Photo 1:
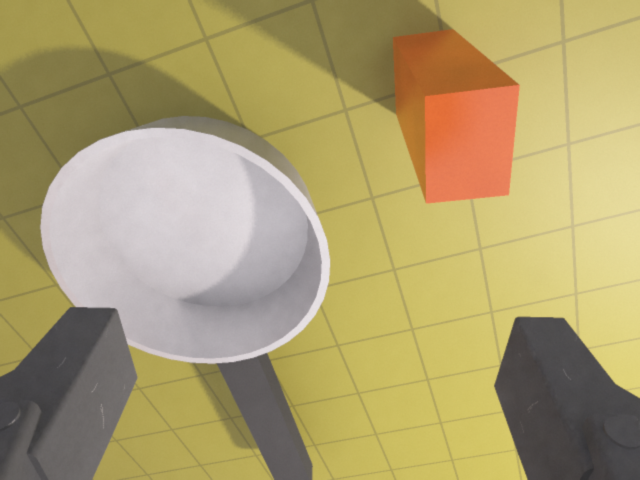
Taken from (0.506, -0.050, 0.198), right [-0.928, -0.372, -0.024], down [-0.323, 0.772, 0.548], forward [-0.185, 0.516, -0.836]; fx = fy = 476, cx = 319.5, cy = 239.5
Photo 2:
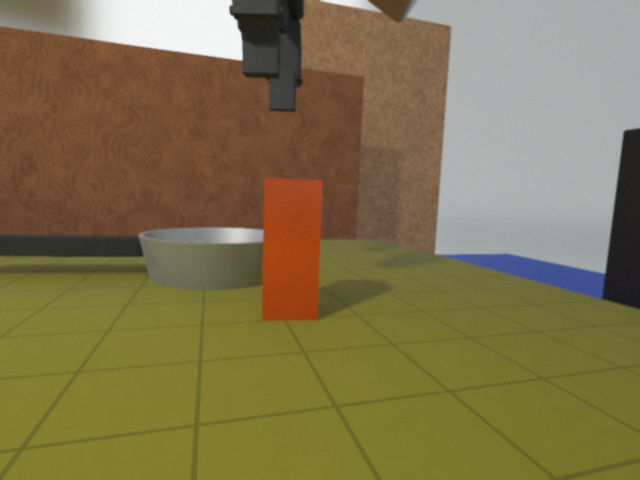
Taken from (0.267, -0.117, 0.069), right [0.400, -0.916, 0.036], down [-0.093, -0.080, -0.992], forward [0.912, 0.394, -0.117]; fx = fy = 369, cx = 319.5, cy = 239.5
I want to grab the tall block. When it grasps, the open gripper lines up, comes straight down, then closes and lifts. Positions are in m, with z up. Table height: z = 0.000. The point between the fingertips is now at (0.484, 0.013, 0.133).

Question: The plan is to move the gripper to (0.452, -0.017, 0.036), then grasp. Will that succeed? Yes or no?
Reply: Yes
